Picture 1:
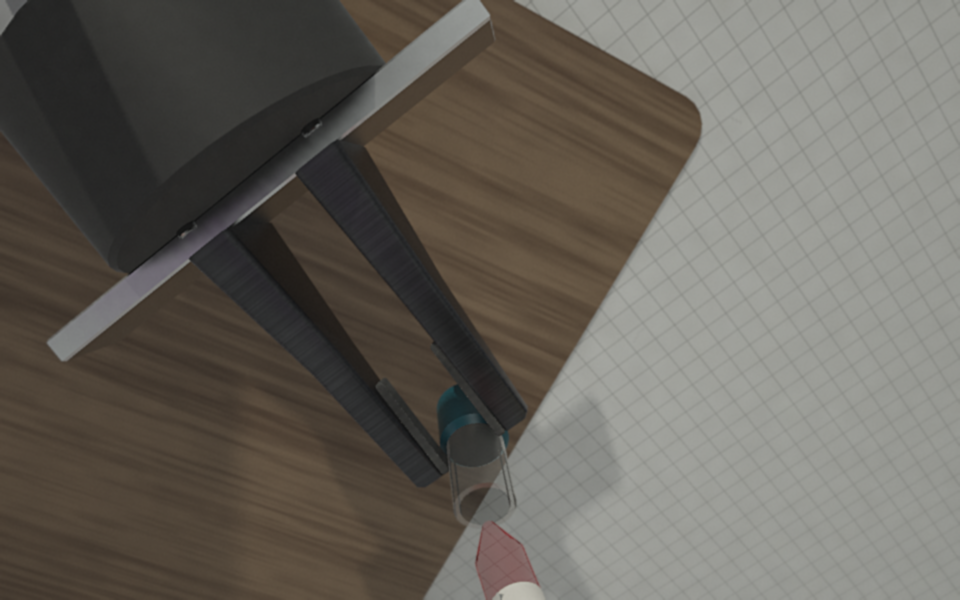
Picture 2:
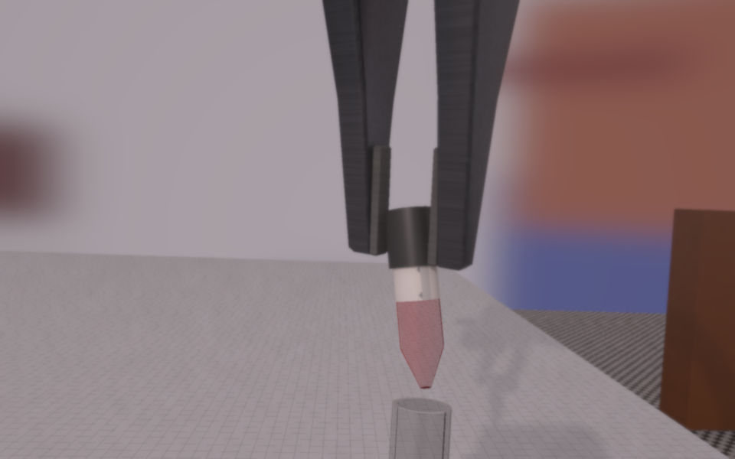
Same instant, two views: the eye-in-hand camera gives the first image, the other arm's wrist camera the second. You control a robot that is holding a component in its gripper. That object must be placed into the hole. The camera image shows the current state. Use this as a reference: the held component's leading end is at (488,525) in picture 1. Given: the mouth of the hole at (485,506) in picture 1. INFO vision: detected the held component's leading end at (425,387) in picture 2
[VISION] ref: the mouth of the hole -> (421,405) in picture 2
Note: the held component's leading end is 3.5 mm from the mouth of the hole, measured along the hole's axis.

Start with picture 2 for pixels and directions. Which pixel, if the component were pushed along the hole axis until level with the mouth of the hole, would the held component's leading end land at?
(424,403)
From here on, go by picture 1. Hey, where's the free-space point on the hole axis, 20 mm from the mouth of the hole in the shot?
(498,588)
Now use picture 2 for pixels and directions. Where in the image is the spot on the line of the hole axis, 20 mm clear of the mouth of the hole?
(427,314)
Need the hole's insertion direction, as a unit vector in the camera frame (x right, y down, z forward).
[-0.07, 1.00, -0.07]
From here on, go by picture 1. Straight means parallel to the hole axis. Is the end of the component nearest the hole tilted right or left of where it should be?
left
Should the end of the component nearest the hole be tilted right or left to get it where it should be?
right
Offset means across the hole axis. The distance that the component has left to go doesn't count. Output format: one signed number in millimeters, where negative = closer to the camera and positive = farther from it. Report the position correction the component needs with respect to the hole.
-1.8
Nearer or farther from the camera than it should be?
farther
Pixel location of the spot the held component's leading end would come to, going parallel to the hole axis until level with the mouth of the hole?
(486,512)
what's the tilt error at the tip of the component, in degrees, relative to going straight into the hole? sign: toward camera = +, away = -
-3°
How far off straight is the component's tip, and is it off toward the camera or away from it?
3°, away from the camera
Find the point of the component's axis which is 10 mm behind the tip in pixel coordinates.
(501,562)
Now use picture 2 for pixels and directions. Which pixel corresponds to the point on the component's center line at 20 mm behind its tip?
(417,298)
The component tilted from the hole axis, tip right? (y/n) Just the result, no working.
yes
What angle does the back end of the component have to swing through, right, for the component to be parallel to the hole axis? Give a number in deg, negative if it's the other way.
9
